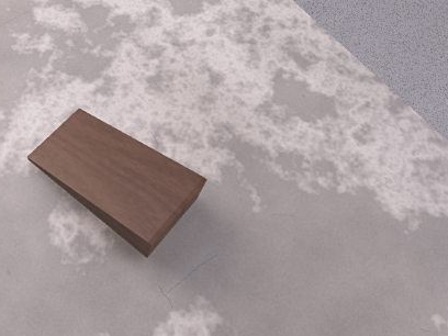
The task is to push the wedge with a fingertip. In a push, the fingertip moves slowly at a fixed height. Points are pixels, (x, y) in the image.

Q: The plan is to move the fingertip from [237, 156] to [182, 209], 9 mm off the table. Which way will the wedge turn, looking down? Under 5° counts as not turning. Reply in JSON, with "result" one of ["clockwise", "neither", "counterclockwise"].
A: {"result": "clockwise"}
